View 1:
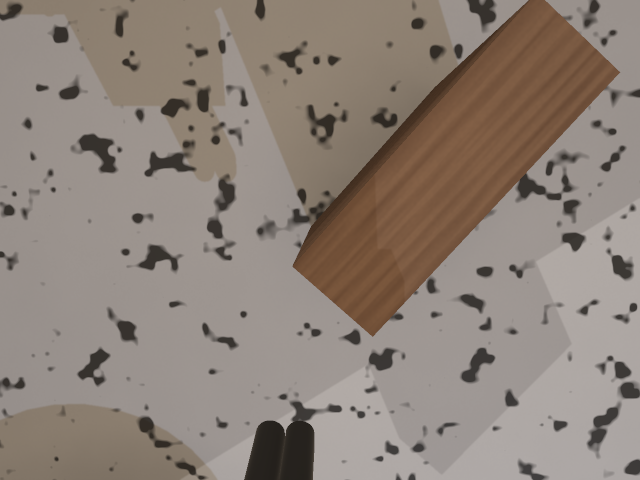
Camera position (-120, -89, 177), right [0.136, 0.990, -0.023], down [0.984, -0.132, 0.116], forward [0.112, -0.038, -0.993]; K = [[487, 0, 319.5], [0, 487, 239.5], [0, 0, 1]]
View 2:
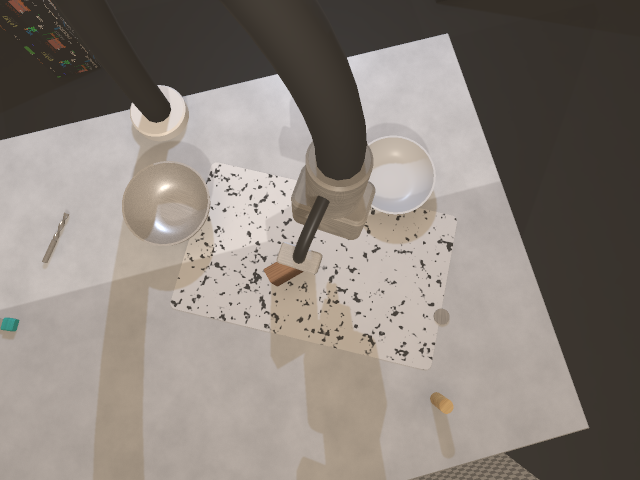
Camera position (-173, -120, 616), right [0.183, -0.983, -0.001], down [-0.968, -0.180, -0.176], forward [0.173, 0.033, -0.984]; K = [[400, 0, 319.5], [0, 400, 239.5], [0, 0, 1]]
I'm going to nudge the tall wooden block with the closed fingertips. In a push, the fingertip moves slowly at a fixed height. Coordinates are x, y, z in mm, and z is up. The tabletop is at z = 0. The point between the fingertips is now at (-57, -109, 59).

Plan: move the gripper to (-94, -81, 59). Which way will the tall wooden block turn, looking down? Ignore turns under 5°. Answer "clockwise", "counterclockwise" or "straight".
straight

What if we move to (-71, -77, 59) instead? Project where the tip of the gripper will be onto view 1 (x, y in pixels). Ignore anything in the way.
(402, 371)

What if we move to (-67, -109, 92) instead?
(262, 476)
